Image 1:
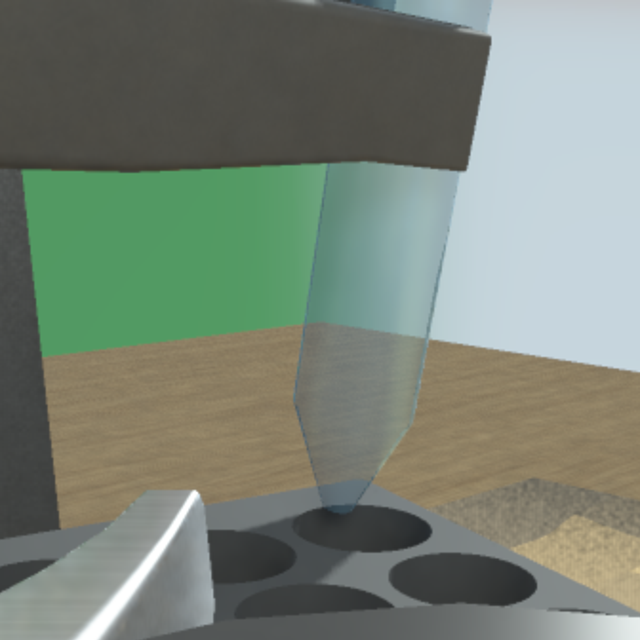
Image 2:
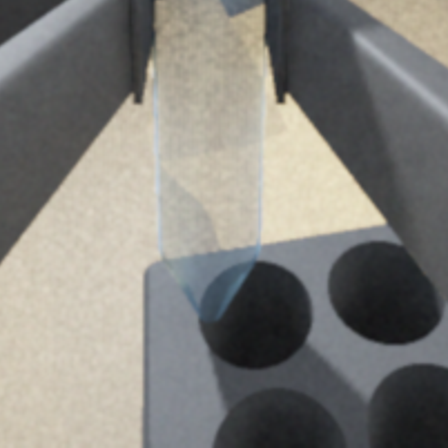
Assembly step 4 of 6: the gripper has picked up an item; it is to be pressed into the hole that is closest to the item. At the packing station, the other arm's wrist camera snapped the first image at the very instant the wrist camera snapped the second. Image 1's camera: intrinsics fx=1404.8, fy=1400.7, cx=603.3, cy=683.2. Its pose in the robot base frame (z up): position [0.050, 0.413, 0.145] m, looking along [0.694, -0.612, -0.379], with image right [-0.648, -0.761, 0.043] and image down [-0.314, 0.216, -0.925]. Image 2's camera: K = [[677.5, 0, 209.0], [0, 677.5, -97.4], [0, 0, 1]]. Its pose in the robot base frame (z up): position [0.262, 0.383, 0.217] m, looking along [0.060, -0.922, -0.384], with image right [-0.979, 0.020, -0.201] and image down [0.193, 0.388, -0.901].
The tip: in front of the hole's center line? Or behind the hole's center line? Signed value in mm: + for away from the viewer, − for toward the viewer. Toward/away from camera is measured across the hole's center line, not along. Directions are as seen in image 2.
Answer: +1.7
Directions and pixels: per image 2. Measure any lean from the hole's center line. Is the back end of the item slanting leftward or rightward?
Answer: It slants rightward.
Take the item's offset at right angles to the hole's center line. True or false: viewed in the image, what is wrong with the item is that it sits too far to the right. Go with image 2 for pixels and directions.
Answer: False
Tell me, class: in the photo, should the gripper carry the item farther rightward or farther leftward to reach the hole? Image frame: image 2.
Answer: It should carry it farther rightward.
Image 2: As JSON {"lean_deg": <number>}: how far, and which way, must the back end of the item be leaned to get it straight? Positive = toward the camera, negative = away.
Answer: {"lean_deg": 4.1}
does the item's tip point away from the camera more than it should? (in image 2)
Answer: no
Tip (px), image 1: (337, 507)
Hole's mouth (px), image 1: (362, 527)
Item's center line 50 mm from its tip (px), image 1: (378, 259)
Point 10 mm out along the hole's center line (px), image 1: (364, 478)
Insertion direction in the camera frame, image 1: [-0.10, 0.90, 0.43]
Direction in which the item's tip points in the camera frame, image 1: [-0.24, 0.86, 0.46]
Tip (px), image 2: (209, 311)
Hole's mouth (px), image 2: (255, 311)
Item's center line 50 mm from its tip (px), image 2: (209, 130)
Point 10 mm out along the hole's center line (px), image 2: (251, 281)
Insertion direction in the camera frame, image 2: [0.12, 0.92, 0.38]
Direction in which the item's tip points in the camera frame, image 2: [0.00, 0.95, 0.31]
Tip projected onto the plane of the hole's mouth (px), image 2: (209, 313)
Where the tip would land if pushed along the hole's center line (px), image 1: (337, 510)
